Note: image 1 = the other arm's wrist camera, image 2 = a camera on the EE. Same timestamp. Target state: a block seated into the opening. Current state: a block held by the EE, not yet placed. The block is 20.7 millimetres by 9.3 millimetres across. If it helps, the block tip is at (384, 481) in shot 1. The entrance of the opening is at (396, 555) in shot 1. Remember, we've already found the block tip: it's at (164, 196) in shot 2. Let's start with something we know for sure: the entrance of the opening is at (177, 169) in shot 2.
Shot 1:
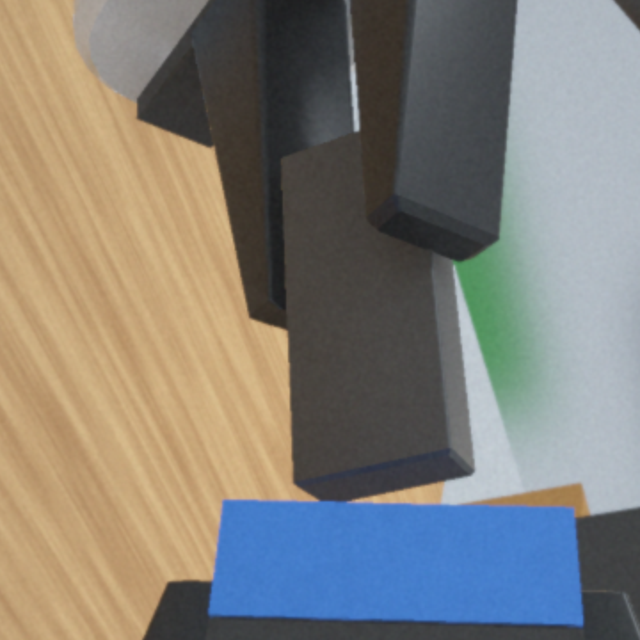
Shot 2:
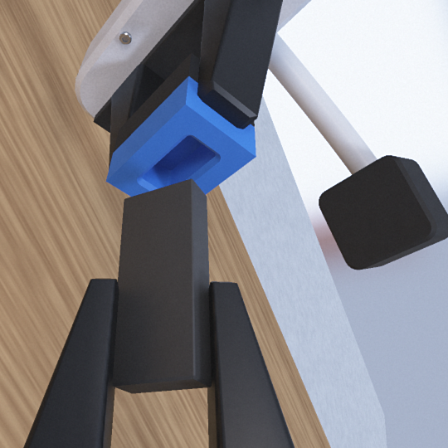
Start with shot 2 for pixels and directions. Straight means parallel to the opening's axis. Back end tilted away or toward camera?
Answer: away

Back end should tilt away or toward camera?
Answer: toward

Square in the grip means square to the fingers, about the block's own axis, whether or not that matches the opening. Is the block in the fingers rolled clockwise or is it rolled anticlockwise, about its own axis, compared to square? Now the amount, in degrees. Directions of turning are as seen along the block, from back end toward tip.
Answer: Anticlockwise, 29 deg

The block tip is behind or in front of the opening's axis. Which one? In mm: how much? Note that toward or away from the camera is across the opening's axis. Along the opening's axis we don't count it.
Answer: Behind, 0.2 mm

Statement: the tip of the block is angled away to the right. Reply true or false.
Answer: false

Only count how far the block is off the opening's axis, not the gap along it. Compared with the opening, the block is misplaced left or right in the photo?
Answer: Left

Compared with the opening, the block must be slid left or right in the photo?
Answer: Right

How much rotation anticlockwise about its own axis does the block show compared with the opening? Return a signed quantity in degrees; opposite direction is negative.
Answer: -23

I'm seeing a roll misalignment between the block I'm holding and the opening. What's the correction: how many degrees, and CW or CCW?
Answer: 23° CCW

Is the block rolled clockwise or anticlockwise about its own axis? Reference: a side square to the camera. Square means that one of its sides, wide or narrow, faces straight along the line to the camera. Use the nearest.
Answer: Anticlockwise

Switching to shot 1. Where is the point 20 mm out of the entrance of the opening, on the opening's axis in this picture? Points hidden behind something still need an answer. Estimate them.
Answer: (399, 410)

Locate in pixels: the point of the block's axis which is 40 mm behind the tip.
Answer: (364, 207)

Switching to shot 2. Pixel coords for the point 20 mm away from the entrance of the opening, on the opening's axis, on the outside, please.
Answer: (171, 222)

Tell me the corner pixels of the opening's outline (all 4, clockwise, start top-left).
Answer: (140, 180), (188, 137), (217, 157), (167, 197)

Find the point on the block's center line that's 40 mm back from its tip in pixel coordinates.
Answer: (161, 343)

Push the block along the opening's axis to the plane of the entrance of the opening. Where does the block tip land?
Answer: (168, 169)

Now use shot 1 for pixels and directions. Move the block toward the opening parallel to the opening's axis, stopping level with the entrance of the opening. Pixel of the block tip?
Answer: (382, 562)

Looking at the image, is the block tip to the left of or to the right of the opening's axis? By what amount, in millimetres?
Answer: Left, 1.6 mm

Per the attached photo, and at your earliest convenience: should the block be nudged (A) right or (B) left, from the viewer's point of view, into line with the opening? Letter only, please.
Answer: A
